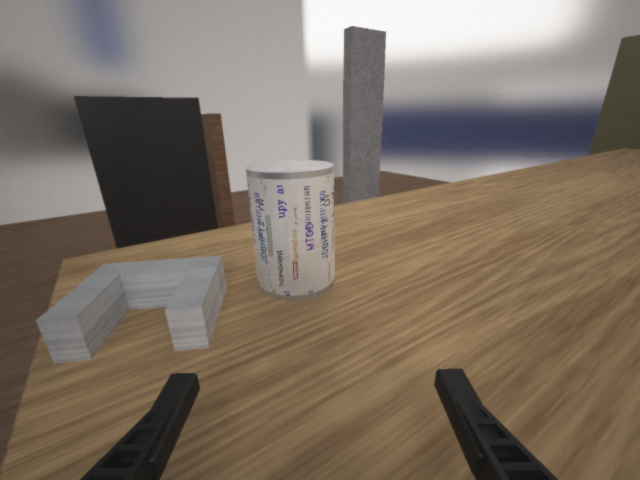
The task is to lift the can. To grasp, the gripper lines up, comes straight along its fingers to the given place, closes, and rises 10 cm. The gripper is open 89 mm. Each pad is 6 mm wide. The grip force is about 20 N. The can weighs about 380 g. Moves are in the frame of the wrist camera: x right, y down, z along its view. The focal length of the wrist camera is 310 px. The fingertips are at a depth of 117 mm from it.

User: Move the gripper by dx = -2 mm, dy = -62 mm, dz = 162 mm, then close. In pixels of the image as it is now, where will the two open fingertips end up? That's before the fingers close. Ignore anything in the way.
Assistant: (267, 230) and (366, 228)

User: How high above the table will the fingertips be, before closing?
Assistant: 54 mm

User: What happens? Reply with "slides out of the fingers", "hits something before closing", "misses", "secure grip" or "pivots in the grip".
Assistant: hits something before closing
